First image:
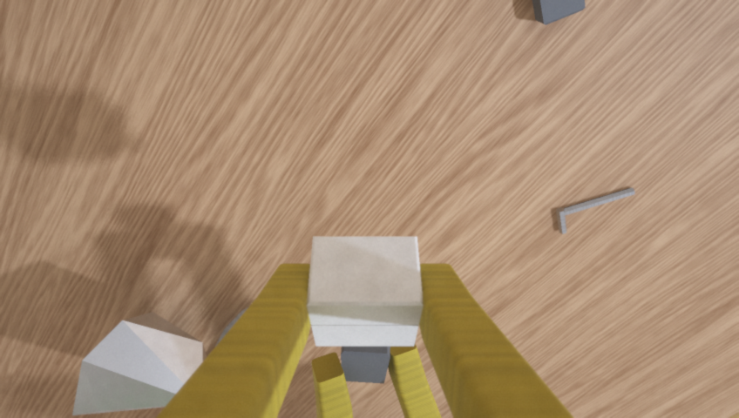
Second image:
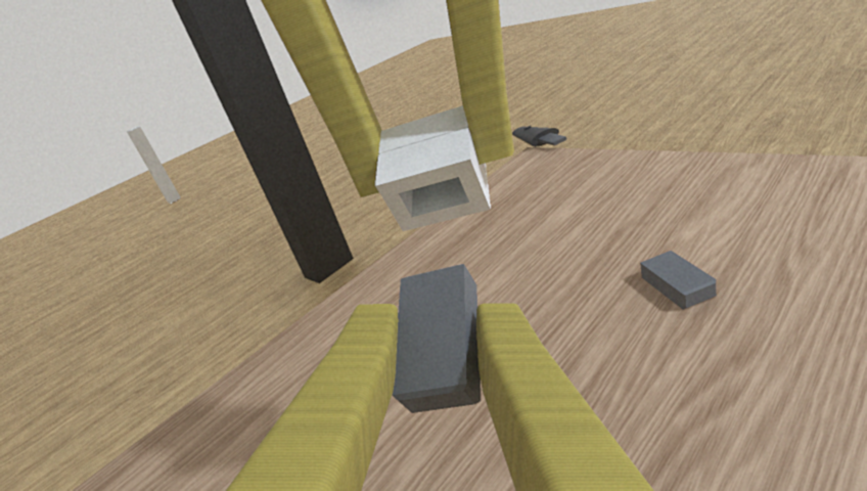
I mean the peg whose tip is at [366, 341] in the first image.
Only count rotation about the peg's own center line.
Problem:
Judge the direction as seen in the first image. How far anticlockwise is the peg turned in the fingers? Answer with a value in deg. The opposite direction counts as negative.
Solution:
-22.3
